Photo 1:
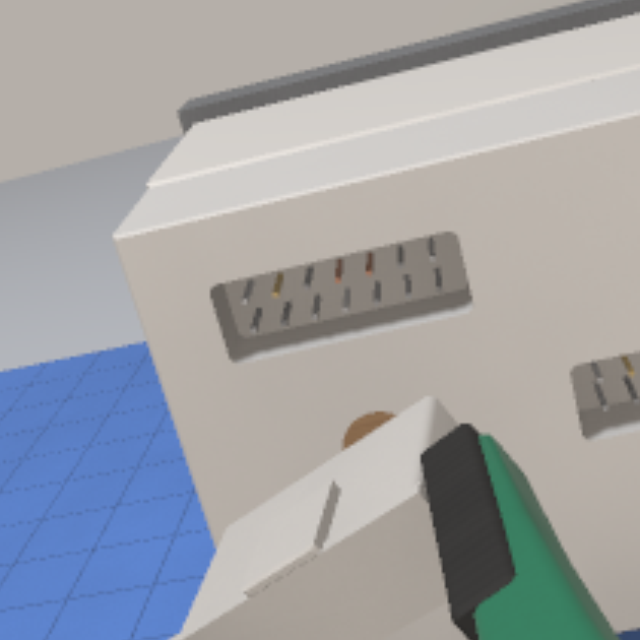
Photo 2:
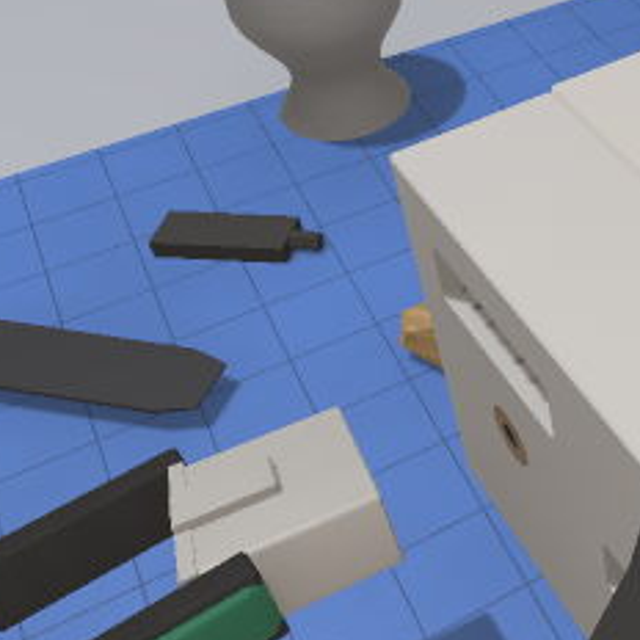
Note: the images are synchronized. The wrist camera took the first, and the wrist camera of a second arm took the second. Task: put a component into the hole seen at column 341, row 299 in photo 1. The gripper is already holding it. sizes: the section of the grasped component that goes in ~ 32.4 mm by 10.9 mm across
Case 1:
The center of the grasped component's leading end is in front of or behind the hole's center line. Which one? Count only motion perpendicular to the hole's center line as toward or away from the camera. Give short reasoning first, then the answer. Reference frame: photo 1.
Photo 1: leading end at (351, 496), hole at (341, 299)
Photo 2: leading end at (369, 477), hole at (490, 338)
Let g be the gap along the axis, d the offset away from photo 1's camera, and s the offset to the right in photo 1
s ≈ 3.4 mm
In photo 1 it looks 23.1 mm out along the axis: 0.33 g + 0.94 d - 0.03 s = 23.1
In photo 2 it looks 23.0 mm out along the axis: 0.97 g + 0.21 d - 0.09 s = 23.0
Solving: g = 20.2 mm, d = 17.6 mm
So: behind
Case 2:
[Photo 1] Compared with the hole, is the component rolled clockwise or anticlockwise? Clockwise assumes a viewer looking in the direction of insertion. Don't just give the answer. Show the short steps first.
Across its leading end, its midline runs from (323, 463) to (380, 529)
Matched to the hole, that would run from (340, 456) to (362, 535)
So it's rolled about 25° anticlockwise
So: anticlockwise
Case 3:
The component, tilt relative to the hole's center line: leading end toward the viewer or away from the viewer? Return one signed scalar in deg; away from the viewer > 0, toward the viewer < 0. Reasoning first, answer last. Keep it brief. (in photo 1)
If it were straight, the component would be seen about 29° from end-on
It's seen about 31° from end-on
Its back end leans 31 - 29 = 2° away from the viewer, so its leading end points toward the viewer
So: -2
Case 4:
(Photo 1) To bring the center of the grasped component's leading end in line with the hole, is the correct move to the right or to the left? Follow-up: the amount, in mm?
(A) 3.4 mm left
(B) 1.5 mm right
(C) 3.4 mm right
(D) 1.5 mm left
A
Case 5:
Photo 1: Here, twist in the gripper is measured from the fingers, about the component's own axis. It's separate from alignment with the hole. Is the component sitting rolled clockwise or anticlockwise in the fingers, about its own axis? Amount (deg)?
0 degrees
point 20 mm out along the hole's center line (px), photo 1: (334, 357)
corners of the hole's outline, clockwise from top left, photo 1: (207, 286), (456, 229), (475, 311), (231, 365)
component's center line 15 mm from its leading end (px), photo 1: (332, 566)
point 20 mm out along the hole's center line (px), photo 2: (349, 407)
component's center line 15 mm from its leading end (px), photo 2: (258, 525)
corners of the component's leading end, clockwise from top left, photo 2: (338, 403), (379, 493), (406, 563), (361, 464)
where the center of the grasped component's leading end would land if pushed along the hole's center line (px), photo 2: (499, 408)
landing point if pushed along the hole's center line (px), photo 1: (356, 423)
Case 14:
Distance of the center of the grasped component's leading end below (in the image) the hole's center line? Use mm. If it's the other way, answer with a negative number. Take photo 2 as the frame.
9.6
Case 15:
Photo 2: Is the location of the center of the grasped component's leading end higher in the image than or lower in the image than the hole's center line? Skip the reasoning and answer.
lower
